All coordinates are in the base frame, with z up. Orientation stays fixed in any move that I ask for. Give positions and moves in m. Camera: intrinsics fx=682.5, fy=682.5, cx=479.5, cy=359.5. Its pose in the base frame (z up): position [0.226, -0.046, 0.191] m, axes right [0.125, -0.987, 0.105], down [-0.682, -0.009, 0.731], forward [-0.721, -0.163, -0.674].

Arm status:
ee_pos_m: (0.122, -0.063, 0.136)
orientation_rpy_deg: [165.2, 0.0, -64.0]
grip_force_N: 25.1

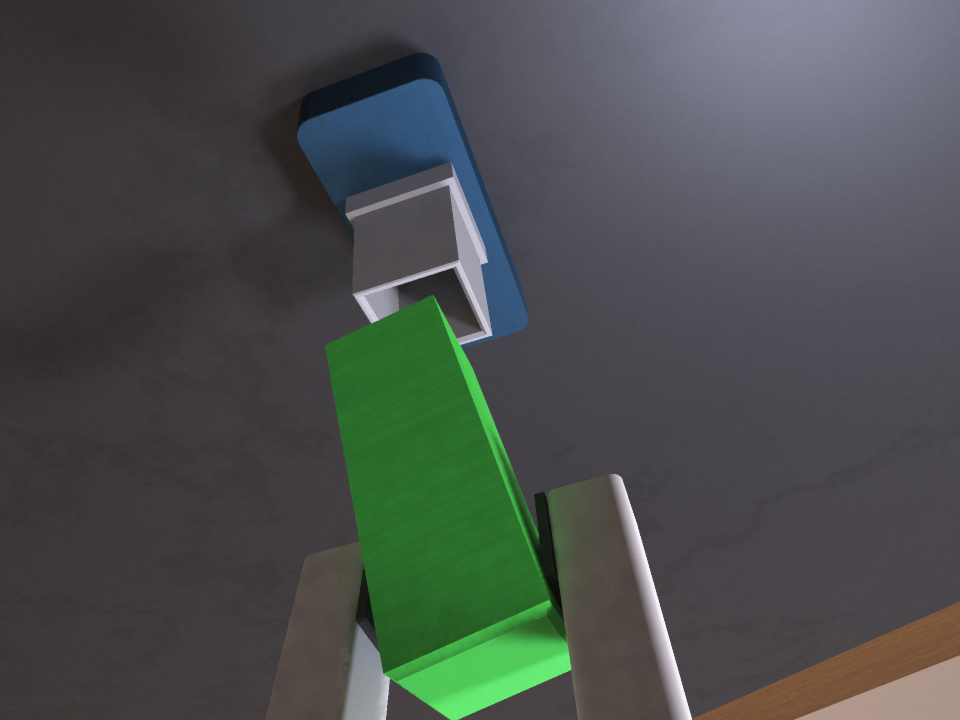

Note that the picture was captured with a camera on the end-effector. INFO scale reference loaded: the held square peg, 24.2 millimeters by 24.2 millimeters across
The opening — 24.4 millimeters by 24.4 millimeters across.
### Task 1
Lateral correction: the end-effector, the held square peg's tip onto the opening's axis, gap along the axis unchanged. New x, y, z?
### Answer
(0.104, -0.071, 0.136)
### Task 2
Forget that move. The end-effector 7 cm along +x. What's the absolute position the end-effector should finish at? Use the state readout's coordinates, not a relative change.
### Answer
(0.192, -0.063, 0.136)
